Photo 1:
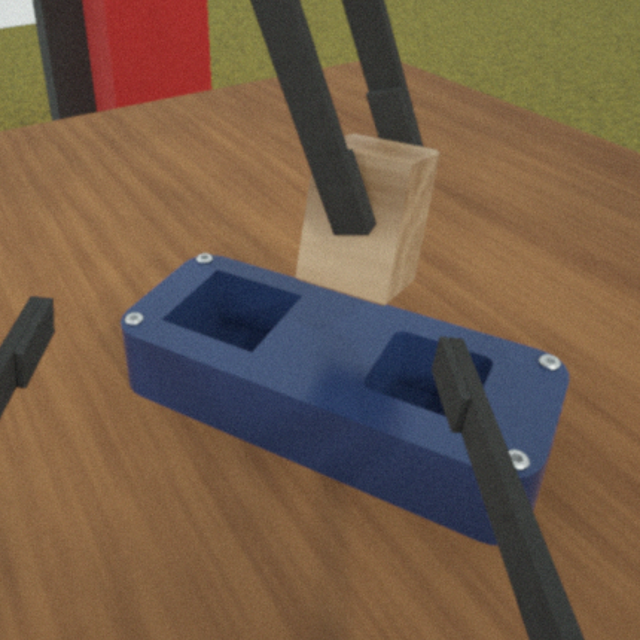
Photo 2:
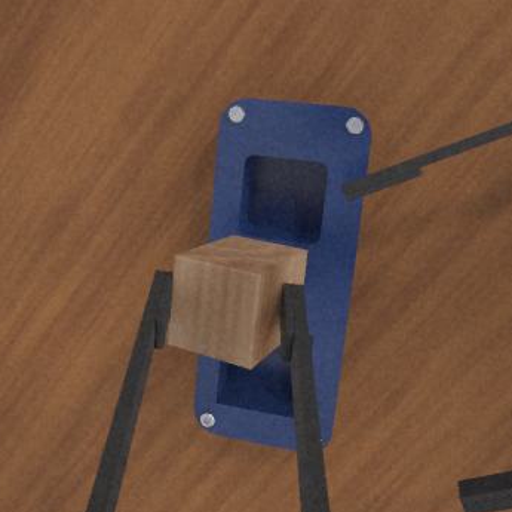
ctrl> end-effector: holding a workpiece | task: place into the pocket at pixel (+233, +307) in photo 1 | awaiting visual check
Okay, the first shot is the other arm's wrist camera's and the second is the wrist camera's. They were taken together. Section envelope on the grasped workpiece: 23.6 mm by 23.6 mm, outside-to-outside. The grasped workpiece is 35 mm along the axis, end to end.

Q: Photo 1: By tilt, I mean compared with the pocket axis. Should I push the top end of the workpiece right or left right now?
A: Left

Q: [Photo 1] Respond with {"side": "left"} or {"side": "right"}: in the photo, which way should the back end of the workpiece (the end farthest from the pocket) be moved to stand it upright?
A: {"side": "left"}

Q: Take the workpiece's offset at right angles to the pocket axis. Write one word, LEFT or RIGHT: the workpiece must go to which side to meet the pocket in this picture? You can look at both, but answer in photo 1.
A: LEFT

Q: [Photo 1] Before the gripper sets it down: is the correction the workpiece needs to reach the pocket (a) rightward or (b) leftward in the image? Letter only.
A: b

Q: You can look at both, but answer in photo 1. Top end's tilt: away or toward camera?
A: away

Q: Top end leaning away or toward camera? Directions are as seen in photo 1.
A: away

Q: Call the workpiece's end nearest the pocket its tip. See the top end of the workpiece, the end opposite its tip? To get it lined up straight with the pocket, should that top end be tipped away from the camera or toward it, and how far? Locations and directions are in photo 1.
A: Toward the camera, 13 degrees.

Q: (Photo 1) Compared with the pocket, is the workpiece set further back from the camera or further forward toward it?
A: Further forward

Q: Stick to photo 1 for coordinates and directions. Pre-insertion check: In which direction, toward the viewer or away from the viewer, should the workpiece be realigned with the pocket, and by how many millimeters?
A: Away from the viewer, 16.8 mm

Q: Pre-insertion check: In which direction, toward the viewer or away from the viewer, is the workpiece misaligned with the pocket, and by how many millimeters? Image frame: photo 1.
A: Toward the viewer, 16.8 mm
